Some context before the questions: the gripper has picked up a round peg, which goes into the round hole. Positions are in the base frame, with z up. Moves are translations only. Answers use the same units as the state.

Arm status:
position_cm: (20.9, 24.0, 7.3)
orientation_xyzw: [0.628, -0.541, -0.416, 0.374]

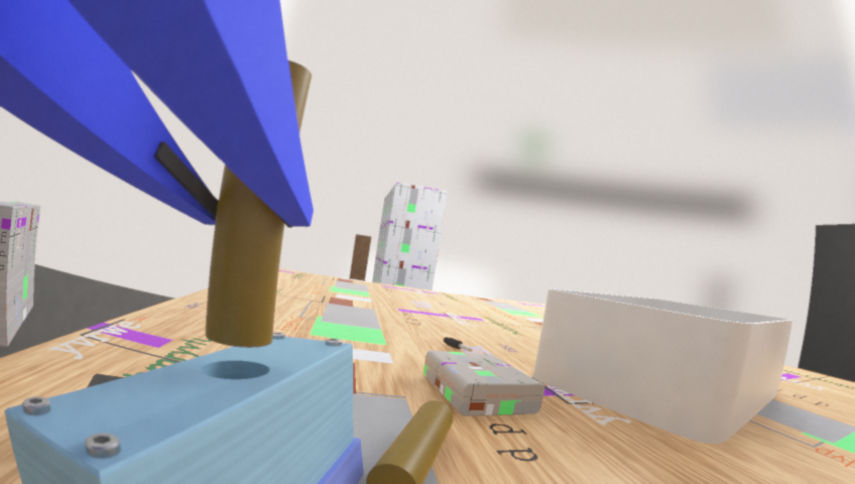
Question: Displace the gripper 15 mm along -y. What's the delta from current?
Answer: (0.0, -1.5, 0.0)
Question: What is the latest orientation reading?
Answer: [0.628, -0.541, -0.416, 0.374]
